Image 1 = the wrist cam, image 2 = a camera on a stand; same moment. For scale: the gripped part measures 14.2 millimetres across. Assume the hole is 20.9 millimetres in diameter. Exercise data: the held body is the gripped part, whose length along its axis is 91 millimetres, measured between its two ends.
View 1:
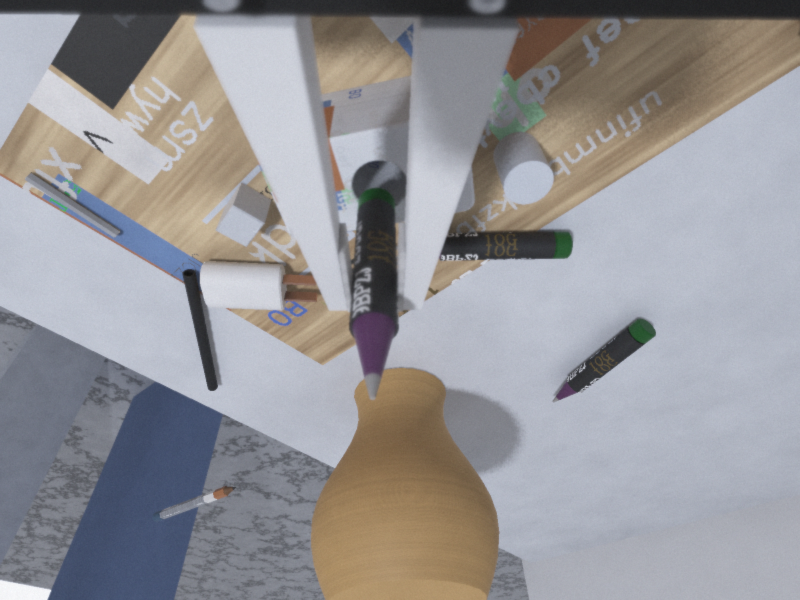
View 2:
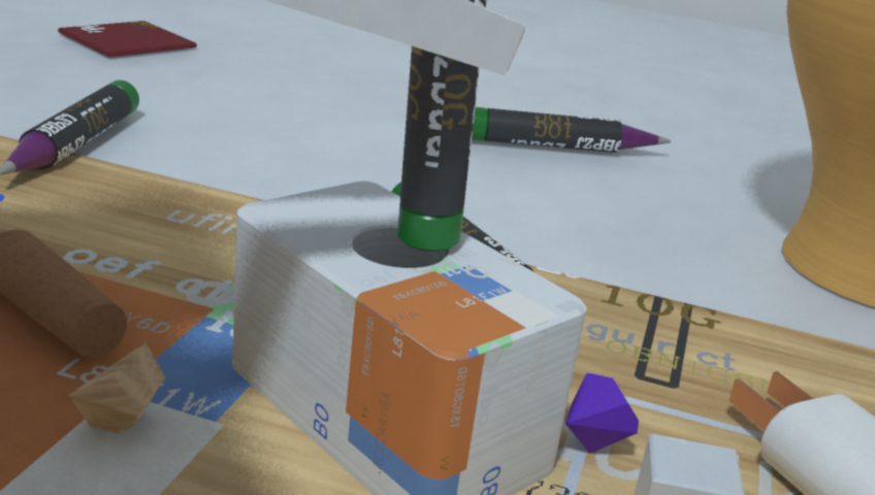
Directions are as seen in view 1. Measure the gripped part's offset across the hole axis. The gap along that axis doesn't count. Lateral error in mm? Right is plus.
-1.2 mm

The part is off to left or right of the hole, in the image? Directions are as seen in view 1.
Left

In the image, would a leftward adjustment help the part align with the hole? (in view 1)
No

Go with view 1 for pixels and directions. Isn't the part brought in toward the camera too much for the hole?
No

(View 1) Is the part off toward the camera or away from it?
away

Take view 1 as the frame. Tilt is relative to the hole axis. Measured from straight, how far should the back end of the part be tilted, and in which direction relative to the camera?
2°, away from the camera

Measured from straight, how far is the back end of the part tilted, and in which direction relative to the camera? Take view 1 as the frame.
2°, toward the camera

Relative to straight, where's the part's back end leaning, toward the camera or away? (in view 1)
It's leaning toward the camera.
